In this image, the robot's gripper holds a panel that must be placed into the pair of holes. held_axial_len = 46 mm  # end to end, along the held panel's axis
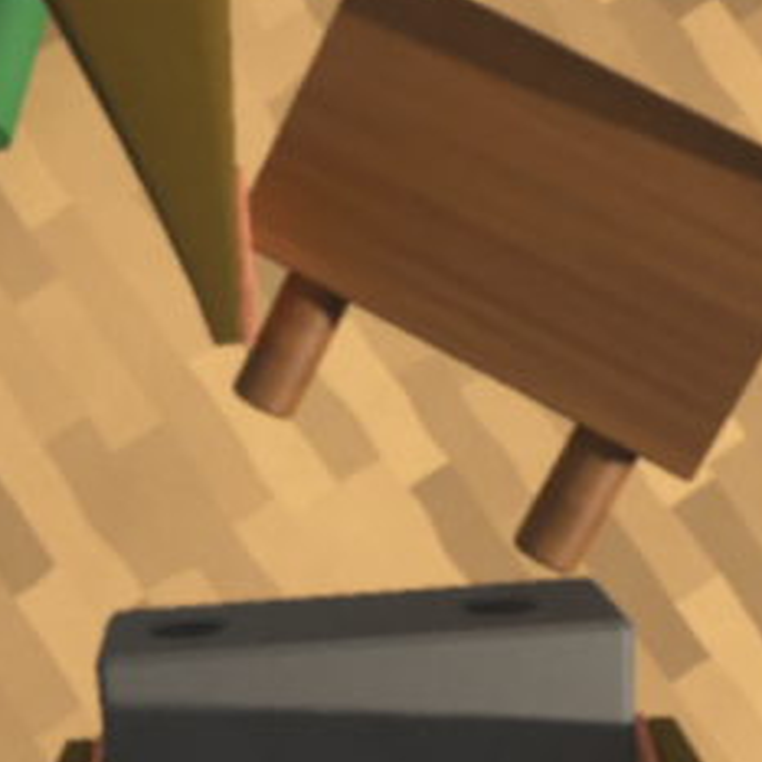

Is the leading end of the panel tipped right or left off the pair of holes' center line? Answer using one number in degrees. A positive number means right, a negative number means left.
-30
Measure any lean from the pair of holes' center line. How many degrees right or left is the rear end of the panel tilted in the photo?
30° right.
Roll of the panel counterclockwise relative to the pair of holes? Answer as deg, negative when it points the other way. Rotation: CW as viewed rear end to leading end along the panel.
-16
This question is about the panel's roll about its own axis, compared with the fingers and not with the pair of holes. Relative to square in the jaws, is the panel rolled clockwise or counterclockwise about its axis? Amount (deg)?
18° clockwise
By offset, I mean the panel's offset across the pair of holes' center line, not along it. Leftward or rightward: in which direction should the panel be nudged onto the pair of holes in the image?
Leftward
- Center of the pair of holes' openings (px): (344, 615)
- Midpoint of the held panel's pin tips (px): (399, 482)
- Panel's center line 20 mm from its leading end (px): (487, 313)
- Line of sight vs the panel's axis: 81°
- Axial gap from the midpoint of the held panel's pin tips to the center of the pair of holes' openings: 0.015 m
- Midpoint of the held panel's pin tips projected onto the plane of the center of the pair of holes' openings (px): (405, 613)
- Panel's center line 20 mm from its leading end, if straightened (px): (389, 292)
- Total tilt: 30°
